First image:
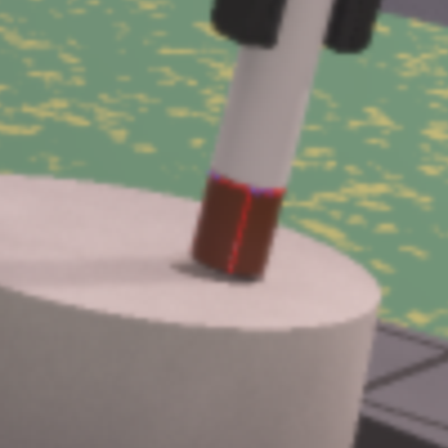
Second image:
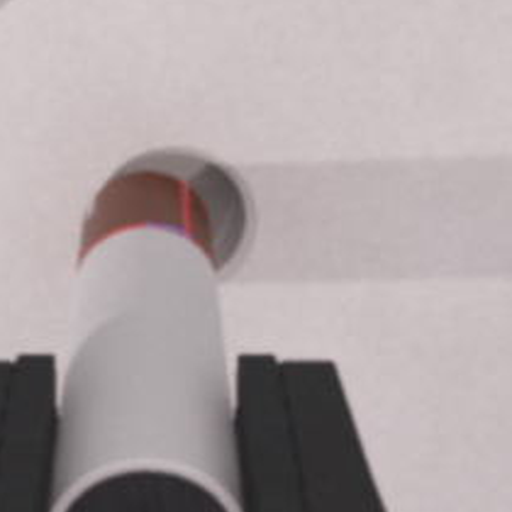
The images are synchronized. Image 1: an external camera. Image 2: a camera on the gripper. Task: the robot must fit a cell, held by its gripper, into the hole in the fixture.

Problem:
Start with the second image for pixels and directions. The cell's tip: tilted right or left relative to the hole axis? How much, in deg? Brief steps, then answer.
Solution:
Tip at [146, 230]
30 mm back along its center line: [146, 414]
If it were straight, that would be at [168, 429]
The difference has a component of 19.8 px left
At about 16.38 px/mm, that's 19.8 / 16.38 = 1.2 mm
Its tail end leans asin(1.2 / 30) = 2° that way, so its tip points right
=> Right, 2°
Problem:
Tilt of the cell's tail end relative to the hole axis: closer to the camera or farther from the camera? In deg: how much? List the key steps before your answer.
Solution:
If it were straight, the cell would be seen about 24° from end-on
It's seen about 22° from end-on
Its tail end leans 24 - 22 = 2° closer to the camera, so its tip points farther from the camera
=> Closer, 2°
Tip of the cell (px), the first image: [227, 264]
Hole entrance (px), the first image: [213, 268]
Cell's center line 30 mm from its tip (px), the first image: [279, 50]
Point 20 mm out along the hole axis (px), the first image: [240, 124]
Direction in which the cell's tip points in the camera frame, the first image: [-0.22, 0.95, 0.22]
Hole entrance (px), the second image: [174, 225]
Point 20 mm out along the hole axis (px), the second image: [193, 343]
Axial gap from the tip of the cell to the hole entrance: 0.4 mm
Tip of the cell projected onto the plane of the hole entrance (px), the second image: [146, 228]
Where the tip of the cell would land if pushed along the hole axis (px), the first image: [226, 267]
